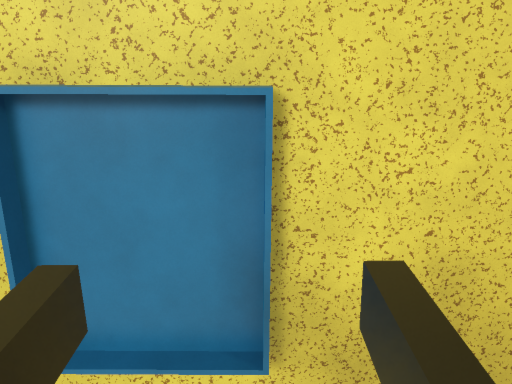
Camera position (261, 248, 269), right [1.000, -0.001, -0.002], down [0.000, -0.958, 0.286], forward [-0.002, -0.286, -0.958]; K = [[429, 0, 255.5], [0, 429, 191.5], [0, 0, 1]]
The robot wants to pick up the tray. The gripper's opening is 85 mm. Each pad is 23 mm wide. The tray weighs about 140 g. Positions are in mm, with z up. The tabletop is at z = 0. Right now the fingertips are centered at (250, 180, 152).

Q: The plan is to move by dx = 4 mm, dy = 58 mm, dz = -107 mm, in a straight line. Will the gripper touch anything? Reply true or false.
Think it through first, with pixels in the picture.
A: Path of the gripper's tip: (222, 295) to (244, 84)
Height above the table: 152 mm to 45 mm
Nothing is in the way.
Answer: false

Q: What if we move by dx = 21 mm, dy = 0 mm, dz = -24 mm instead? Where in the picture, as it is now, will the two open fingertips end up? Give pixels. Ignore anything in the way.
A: (167, 263) and (403, 259)

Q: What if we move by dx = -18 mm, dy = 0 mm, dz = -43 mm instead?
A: (81, 242) and (292, 239)

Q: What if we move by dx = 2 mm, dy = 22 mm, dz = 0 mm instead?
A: (82, 232) and (372, 228)

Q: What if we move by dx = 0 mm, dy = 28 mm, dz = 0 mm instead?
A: (72, 211) and (367, 207)
